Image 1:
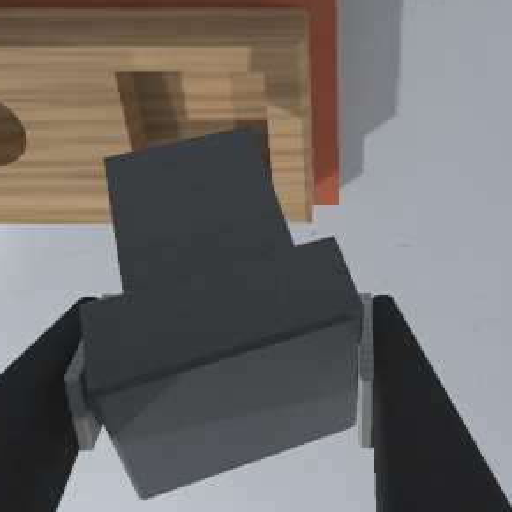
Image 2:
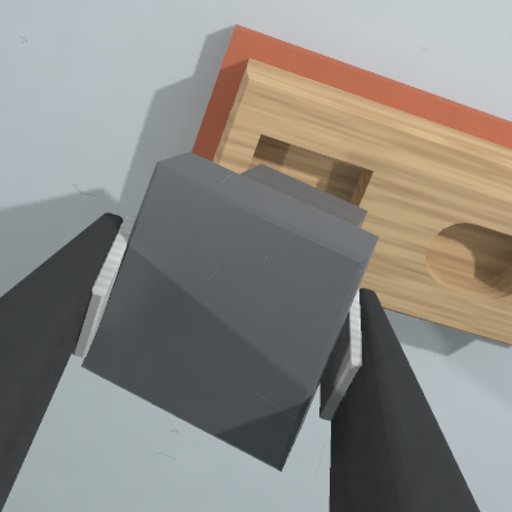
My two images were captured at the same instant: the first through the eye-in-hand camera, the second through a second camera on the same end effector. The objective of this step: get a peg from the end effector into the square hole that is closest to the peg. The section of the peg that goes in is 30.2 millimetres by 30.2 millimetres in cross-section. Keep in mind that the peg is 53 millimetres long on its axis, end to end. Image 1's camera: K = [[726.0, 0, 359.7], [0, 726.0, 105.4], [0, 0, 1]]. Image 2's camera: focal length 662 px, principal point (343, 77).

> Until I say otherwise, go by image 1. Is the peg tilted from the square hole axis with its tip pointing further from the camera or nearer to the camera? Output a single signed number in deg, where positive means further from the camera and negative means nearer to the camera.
-1

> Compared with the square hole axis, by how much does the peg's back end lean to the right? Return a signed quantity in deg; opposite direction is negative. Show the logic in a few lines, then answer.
Tip at (189, 189)
50 mm back along its center line: (240, 398)
If it were straight, that would be at (134, 394)
The difference has a component of 105.8 px to the right
At about 5.98 px/mm, that's 105.8 / 5.98 = 17.7 mm
Its back end leans asin(17.7 / 50) = 21° that way, so its tip points to the left
=> 21
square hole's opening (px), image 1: (198, 130)
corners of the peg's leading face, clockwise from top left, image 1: (103, 157), (251, 125), (260, 215), (131, 248)
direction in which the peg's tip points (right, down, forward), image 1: [-0.34, -0.65, 0.68]
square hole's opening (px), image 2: (297, 205)
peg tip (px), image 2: (292, 240)
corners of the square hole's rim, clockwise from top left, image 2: (261, 134), (373, 171), (331, 271), (222, 238)
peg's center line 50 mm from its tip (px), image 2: (222, 310)
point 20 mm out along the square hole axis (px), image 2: (298, 239)
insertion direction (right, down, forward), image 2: [-0.08, -0.26, 0.96]
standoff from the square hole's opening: 21.2 mm
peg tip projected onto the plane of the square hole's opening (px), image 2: (292, 203)
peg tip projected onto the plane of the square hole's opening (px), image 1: (204, 130)

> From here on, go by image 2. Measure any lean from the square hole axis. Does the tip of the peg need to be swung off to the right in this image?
No.

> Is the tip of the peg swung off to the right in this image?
Yes.

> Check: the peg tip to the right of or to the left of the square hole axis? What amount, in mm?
left, 1.5 mm

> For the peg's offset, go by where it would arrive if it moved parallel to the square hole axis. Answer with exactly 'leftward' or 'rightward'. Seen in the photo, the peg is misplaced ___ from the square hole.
leftward
